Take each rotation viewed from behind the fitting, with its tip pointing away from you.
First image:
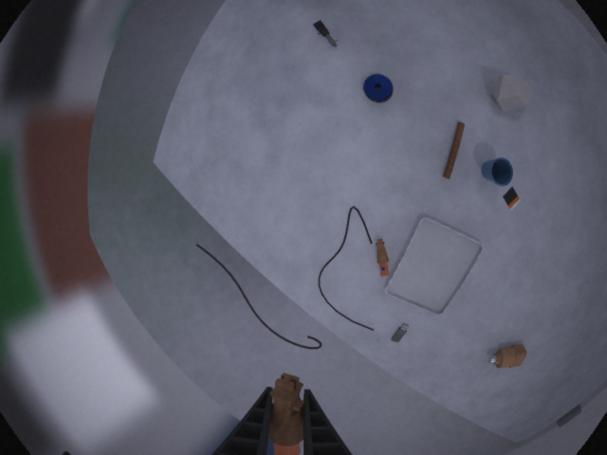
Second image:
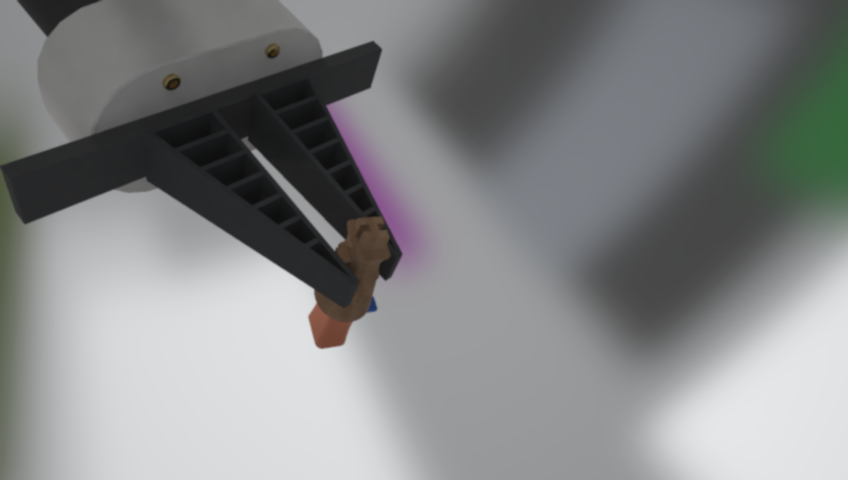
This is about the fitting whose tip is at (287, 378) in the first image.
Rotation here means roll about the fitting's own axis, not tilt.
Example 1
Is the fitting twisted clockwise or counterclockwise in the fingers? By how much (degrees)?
Counterclockwise, 25°
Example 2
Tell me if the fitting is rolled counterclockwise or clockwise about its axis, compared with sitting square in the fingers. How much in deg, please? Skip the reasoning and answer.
Counterclockwise, 25°
